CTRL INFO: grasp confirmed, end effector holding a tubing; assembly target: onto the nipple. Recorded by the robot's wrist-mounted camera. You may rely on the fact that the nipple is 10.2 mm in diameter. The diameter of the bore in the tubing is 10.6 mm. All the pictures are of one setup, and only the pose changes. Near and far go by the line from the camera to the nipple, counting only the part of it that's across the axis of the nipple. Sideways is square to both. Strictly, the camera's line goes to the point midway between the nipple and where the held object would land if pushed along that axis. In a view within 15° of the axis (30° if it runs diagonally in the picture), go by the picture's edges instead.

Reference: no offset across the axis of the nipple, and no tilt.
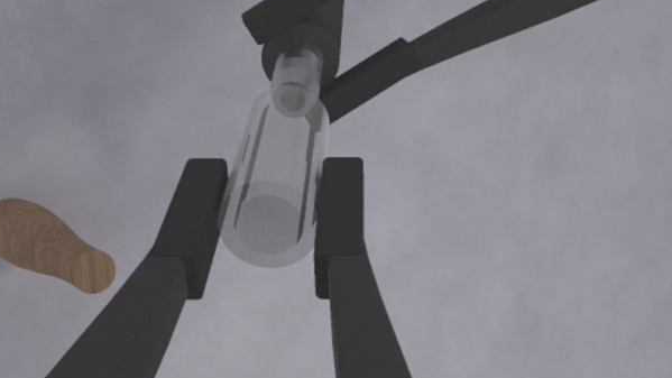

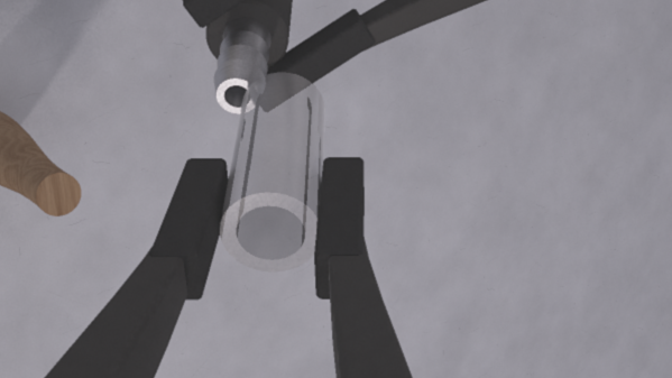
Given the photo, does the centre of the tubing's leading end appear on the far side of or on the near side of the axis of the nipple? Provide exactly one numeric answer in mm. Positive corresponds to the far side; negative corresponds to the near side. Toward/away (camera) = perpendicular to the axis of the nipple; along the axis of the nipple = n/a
-2
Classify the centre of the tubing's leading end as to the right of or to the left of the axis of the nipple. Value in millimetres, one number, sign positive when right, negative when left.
9
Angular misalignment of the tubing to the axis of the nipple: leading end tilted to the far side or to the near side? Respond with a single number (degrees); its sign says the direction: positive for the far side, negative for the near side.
3
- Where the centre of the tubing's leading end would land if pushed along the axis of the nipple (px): (284, 96)
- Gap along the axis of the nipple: 4 mm

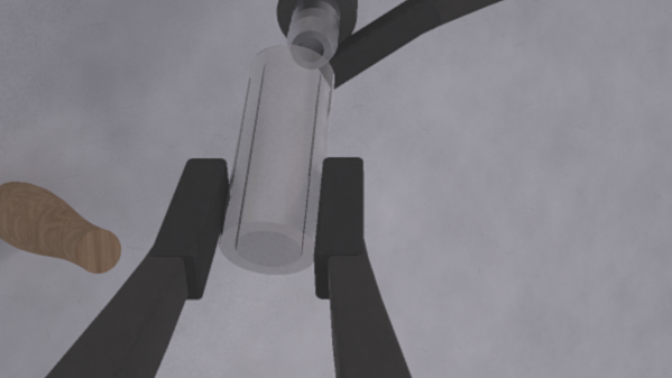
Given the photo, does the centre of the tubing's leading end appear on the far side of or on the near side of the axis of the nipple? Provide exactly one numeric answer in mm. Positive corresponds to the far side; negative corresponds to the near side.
1
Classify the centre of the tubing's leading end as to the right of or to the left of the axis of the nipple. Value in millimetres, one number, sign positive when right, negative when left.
-3
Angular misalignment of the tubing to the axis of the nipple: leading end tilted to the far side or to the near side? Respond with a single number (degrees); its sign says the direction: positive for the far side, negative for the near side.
-25
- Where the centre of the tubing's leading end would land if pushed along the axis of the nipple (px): (296, 51)
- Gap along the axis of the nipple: 13 mm

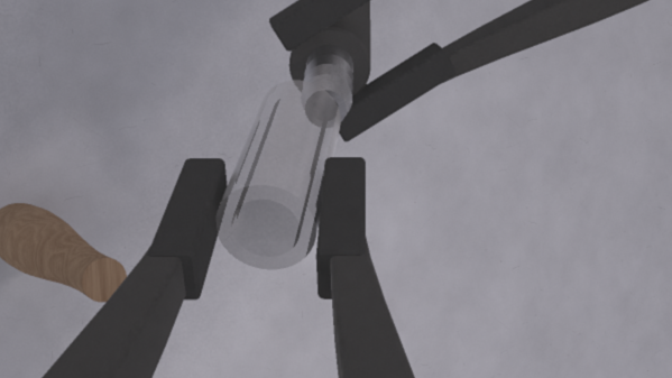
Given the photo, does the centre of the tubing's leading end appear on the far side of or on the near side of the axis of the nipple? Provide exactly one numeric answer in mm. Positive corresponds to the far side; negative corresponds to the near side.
1
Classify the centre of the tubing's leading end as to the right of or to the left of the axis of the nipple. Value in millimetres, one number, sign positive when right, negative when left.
-5
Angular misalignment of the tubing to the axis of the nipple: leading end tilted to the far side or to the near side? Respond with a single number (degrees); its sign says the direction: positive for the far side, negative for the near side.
-3
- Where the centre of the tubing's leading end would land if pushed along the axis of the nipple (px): (300, 111)
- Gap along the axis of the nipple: 3 mm

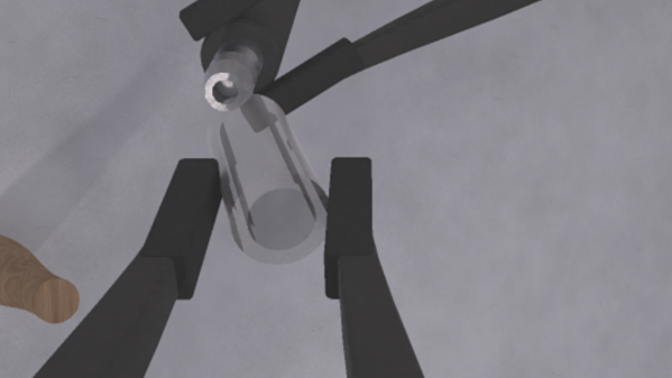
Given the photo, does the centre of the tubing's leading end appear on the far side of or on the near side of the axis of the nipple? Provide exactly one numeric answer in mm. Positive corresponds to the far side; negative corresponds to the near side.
3
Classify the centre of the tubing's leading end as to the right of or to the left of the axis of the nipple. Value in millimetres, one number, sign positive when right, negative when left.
7
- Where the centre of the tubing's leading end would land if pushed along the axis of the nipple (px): (253, 117)
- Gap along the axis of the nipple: 8 mm

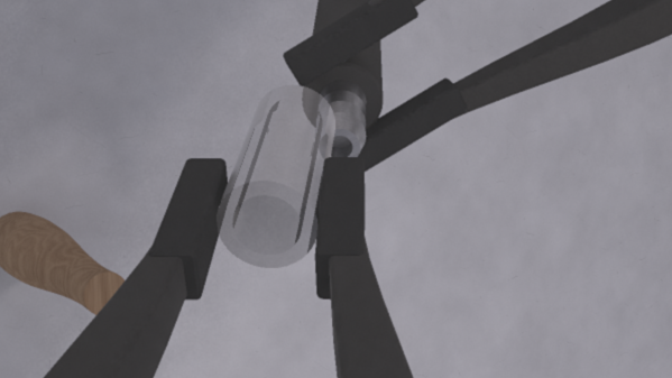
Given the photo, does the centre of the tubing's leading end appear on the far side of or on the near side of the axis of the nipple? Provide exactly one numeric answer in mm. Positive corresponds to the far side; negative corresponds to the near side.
-4
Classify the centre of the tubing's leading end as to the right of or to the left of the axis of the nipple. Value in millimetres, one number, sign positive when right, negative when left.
-9
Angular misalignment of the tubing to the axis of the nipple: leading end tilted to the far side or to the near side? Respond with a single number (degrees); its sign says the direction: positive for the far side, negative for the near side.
0
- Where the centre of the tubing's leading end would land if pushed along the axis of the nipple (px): (294, 121)
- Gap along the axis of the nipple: 0 mm
